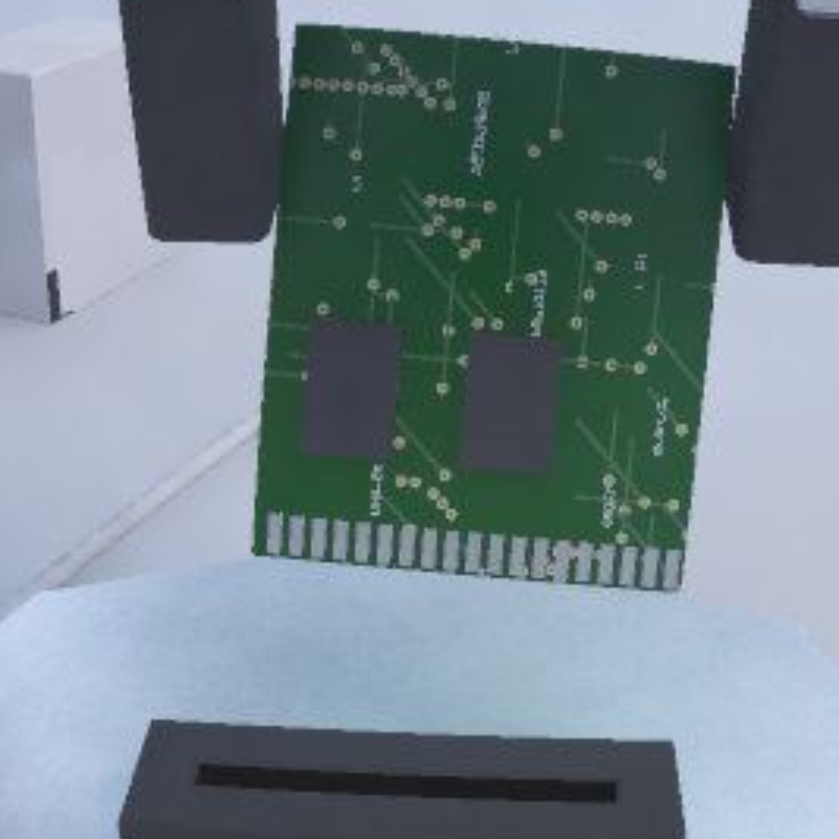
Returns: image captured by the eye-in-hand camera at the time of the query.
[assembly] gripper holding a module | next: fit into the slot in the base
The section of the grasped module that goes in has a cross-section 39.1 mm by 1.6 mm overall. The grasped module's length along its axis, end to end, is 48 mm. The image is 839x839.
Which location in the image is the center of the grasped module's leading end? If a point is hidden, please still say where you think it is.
(466, 573)

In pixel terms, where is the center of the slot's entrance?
(404, 781)

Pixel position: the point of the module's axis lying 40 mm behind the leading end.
(508, 128)

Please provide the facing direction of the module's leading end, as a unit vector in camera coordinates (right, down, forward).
[-0.10, 0.99, 0.14]

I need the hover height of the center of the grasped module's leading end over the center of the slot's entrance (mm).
20.8 mm

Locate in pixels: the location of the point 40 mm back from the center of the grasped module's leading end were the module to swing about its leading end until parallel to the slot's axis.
(479, 143)

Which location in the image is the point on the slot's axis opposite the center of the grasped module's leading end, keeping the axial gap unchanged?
(403, 603)

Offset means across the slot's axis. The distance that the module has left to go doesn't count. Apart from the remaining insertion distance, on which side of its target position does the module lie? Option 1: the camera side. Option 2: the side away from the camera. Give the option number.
2

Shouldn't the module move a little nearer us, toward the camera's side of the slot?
Yes

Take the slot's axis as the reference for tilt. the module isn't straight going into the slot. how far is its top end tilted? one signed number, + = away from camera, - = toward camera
+19°

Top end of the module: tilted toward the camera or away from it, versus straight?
Away

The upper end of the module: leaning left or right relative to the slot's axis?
Right
